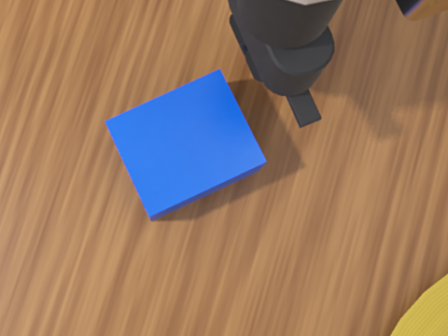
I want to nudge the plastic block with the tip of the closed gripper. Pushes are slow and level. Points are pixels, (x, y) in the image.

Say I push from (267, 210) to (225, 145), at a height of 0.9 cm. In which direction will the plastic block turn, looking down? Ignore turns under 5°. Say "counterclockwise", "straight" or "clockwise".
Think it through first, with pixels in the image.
In the image, it goes mostly up.
The center of mass is at (184, 146).
The push's line passes right of the center of mass.
Pushing up, right of the center of mass, turns it counterclockwise.
Answer: counterclockwise
